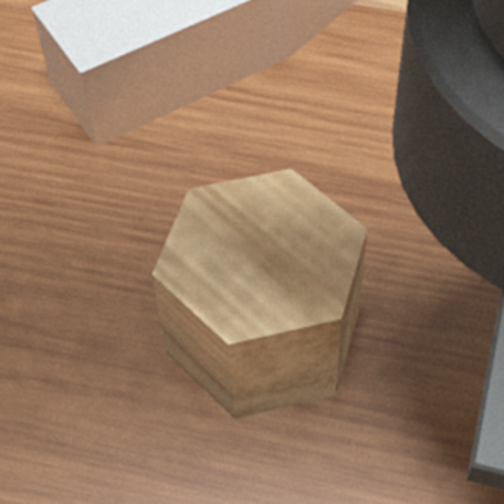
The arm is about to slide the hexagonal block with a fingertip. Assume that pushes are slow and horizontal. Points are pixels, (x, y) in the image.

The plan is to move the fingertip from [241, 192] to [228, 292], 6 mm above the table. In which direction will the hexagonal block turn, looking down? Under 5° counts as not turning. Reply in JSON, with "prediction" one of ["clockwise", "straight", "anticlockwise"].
{"prediction": "anticlockwise"}
